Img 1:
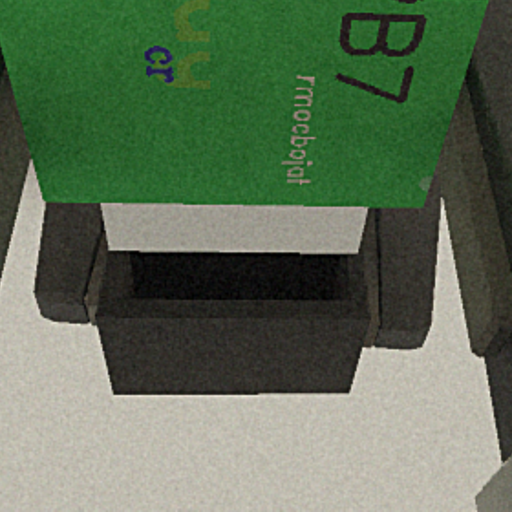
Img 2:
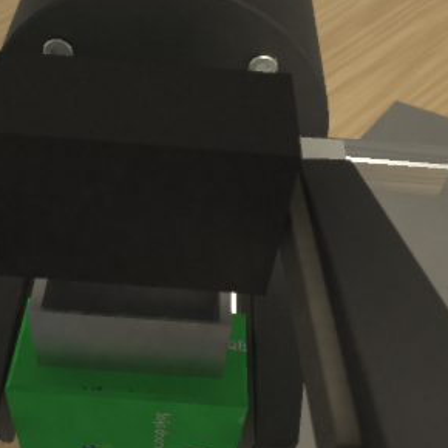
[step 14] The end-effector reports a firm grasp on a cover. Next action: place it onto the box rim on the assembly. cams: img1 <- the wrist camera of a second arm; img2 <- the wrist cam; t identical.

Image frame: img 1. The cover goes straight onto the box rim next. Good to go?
Yes. It's lined up and straight, so guide it straight on.

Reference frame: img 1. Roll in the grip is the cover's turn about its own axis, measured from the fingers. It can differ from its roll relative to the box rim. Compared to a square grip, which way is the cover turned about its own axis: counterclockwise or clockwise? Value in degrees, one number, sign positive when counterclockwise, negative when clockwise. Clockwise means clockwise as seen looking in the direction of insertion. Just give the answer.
-5

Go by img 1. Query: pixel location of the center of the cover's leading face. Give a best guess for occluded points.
[235, 264]

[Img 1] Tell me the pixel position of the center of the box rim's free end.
[235, 218]

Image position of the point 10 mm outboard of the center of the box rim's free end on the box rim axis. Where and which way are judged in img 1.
[234, 273]

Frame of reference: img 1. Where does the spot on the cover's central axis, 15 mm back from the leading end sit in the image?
[233, 332]

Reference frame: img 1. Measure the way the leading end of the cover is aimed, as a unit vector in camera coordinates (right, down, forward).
[0.06, -0.71, -0.70]

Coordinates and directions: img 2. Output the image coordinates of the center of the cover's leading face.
[135, 244]

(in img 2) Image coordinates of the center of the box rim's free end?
[133, 292]

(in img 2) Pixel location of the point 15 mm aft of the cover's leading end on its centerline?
[137, 132]

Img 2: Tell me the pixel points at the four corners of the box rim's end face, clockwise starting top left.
[40, 260], [231, 274], [232, 325], [27, 310]

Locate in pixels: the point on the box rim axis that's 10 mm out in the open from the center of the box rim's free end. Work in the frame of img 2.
[134, 233]

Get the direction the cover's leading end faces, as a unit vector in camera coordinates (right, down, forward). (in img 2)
[-0.06, 0.68, 0.73]

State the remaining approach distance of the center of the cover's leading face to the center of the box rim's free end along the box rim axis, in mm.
8.5 mm

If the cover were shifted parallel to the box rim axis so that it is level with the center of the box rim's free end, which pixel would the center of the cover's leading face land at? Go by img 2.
[134, 293]

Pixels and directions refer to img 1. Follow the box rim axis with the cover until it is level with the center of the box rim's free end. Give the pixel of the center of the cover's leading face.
[237, 217]

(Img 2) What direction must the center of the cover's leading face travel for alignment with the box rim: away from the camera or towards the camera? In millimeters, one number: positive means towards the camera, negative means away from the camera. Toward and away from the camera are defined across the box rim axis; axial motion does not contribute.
-0.1
